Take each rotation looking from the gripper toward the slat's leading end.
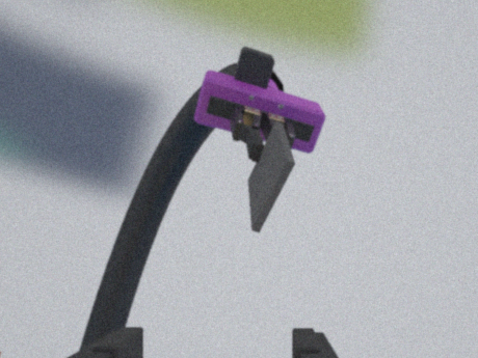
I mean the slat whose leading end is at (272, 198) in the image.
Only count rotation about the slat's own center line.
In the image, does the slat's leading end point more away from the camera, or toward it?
Toward
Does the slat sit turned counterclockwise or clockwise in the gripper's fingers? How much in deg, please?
Counterclockwise, 8°
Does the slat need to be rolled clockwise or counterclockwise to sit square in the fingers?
Clockwise
